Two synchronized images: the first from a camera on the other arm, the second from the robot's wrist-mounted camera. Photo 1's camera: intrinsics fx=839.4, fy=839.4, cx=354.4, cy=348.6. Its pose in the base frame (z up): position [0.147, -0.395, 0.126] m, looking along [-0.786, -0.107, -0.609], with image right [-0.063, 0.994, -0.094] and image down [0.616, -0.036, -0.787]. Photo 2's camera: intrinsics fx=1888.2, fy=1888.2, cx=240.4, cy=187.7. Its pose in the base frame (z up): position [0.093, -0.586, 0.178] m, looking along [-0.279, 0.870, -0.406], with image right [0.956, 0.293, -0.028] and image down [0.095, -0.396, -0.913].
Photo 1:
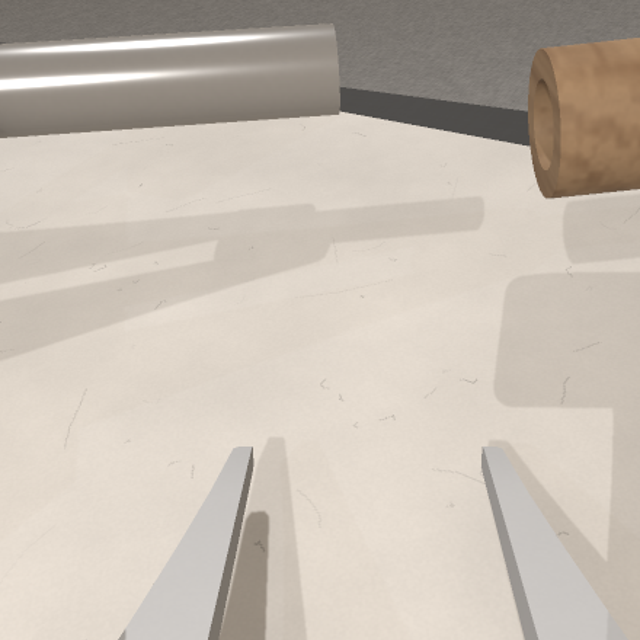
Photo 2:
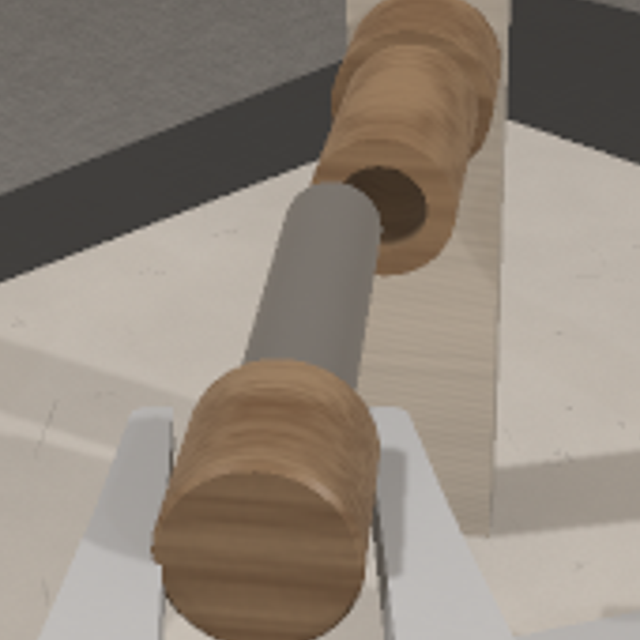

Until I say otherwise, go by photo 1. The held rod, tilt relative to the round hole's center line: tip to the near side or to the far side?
Far side
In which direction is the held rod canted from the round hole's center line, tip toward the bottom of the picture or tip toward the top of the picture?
Down
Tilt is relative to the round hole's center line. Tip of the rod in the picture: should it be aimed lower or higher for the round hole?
higher
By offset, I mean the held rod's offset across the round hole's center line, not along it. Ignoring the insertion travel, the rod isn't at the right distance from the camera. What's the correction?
Move it farther from the camera.
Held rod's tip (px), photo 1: [335, 69]
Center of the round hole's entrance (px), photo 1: [543, 125]
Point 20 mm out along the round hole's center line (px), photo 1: [384, 142]
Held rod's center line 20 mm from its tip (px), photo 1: [170, 80]
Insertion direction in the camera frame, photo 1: [0.99, -0.10, -0.02]
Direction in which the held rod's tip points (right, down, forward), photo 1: [0.99, -0.09, 0.07]
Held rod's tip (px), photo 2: [332, 227]
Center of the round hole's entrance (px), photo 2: [381, 208]
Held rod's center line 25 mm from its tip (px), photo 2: [311, 323]
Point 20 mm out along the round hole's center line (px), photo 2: [359, 282]
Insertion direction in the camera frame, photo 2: [0.19, -0.40, 0.89]
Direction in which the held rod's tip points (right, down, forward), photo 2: [0.13, -0.35, 0.93]
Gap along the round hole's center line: 25.2 mm
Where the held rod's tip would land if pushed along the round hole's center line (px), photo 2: [363, 139]
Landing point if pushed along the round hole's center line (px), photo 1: [542, 47]
